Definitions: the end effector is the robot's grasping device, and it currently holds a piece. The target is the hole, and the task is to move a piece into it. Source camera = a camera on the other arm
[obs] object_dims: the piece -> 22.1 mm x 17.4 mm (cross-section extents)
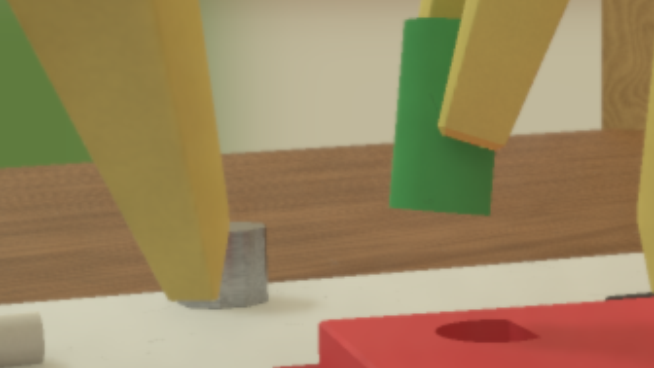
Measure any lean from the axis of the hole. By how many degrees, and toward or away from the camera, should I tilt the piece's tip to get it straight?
6 degrees, away from the camera.
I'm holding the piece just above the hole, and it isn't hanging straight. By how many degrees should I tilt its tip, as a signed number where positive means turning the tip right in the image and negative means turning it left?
5°
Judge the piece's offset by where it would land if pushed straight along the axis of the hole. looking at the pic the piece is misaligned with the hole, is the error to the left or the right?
to the left
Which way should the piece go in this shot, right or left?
It should go right.
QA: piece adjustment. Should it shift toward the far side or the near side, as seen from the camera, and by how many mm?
Near side, 6 mm
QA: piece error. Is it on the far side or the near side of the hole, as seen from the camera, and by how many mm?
Far side, 6 mm
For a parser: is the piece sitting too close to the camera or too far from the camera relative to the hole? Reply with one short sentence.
It is too far from the camera.
